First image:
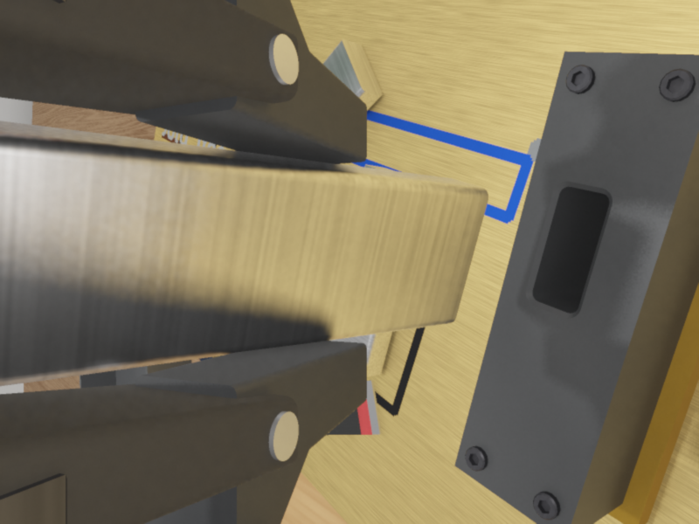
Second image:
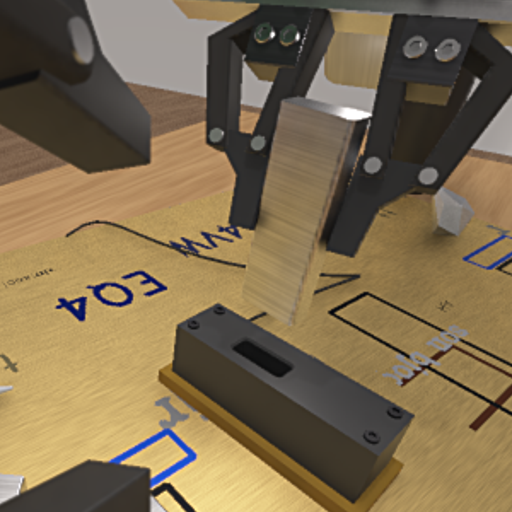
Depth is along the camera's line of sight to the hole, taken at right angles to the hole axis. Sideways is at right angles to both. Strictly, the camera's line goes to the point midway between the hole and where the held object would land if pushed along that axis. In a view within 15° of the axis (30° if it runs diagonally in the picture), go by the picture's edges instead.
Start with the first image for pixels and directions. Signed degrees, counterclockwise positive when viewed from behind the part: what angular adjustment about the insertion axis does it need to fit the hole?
+2
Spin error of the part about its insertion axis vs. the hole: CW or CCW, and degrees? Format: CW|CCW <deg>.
CW 2
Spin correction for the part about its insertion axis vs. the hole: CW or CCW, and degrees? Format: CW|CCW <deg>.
CCW 2
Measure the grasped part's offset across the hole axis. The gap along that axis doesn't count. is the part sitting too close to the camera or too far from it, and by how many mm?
too far from the camera, 6.8 mm
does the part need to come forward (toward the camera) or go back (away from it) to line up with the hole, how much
forward, 6.8 mm
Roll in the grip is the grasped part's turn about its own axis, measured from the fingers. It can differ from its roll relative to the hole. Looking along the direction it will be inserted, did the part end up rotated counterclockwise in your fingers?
No
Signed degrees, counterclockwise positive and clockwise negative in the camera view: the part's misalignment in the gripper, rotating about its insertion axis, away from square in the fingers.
-19°
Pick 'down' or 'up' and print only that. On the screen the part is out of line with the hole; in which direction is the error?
down
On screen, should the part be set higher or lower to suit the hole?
higher
